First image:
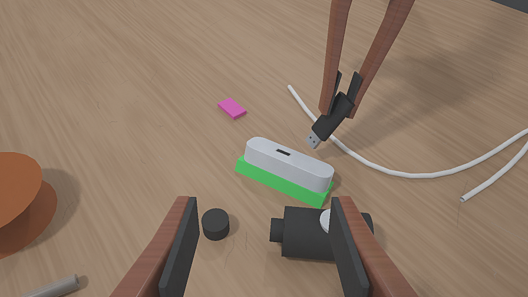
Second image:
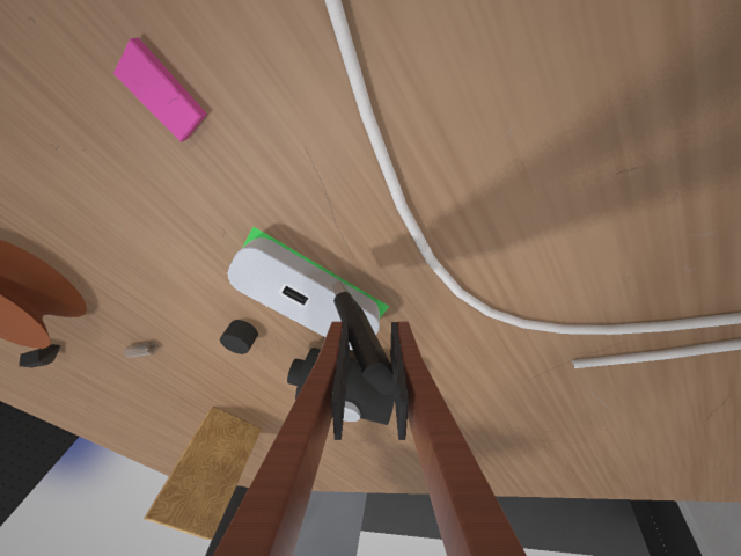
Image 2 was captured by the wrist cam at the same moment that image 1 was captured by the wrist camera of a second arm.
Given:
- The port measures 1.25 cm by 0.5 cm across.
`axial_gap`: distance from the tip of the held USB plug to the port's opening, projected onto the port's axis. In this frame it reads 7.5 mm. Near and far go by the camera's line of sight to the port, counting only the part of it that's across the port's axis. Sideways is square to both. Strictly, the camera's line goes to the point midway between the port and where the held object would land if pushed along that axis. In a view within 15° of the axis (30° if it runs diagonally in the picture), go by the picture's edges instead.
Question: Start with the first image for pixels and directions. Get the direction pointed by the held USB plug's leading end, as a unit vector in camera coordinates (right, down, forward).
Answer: [-0.51, 0.71, 0.49]
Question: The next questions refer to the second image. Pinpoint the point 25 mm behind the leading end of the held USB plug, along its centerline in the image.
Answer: (358, 326)
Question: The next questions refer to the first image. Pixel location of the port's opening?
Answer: (283, 152)
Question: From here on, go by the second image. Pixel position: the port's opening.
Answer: (295, 295)
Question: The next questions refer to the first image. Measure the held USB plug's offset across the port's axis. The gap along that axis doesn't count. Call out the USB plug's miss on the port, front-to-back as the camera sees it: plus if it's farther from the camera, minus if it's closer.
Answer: +13.2 mm
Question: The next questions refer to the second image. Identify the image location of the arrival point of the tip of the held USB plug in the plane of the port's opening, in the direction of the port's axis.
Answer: (343, 284)
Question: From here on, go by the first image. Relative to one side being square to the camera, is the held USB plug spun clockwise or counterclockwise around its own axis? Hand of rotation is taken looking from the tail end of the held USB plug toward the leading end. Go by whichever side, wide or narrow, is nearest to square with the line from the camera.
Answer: clockwise
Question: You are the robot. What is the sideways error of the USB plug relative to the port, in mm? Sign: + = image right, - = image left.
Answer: +20.5 mm
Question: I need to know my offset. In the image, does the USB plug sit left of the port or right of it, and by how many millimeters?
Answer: Right of it, 20.5 mm
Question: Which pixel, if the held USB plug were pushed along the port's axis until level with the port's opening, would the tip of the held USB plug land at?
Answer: (307, 151)
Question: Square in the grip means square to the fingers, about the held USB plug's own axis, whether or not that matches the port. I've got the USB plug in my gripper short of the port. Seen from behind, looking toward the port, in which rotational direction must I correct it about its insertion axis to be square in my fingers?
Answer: Clockwise
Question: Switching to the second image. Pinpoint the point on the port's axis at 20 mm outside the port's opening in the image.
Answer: (284, 317)
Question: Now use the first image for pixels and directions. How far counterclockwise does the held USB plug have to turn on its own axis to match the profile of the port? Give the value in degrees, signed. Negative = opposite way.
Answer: 26
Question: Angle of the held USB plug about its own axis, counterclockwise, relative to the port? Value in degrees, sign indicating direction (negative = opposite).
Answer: -26
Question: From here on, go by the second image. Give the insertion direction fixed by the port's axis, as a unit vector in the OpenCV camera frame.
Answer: [0.00, -0.41, 0.91]
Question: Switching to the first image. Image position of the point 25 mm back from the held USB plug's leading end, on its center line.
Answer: (327, 123)
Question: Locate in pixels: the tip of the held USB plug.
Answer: (310, 144)
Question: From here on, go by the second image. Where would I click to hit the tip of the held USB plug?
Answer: (342, 291)
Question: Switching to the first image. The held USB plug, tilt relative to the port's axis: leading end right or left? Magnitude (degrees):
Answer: left, 20°
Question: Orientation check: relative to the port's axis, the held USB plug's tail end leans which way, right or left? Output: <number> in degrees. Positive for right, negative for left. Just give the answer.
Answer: 20
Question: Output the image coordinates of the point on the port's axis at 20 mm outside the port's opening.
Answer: (288, 131)
